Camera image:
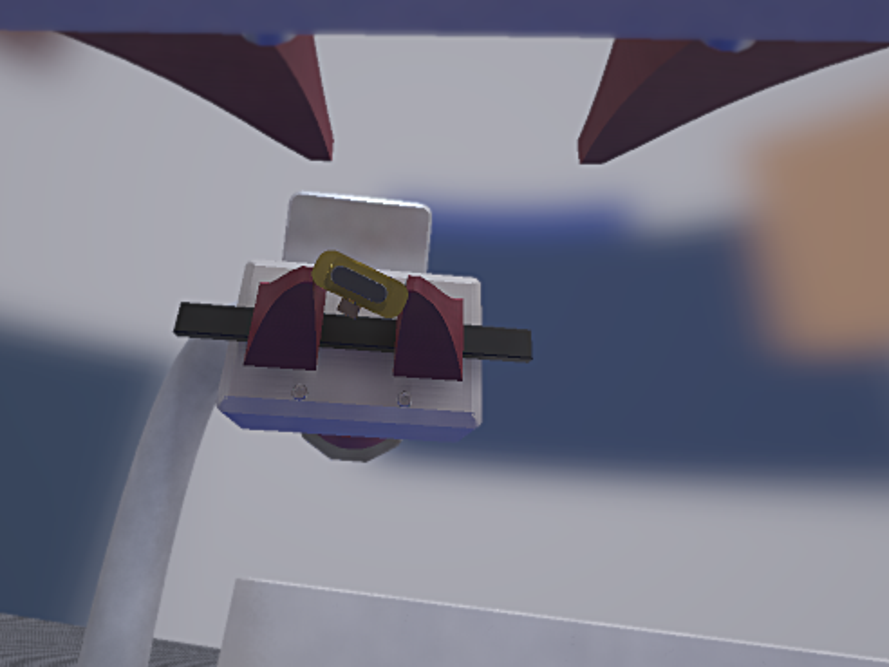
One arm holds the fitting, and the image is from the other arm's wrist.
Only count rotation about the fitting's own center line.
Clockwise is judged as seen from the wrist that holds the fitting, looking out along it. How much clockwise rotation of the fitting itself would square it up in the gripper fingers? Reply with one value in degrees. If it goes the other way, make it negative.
21

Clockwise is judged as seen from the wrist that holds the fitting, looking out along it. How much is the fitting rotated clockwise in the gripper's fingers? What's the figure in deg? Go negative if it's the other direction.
-21
